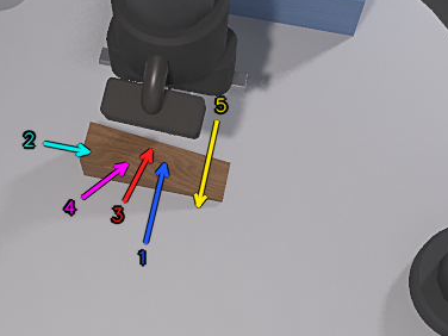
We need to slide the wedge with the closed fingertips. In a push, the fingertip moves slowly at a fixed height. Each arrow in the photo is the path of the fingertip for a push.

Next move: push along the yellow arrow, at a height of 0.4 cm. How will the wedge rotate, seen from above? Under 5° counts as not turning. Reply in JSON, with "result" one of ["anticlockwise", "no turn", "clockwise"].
{"result": "clockwise"}
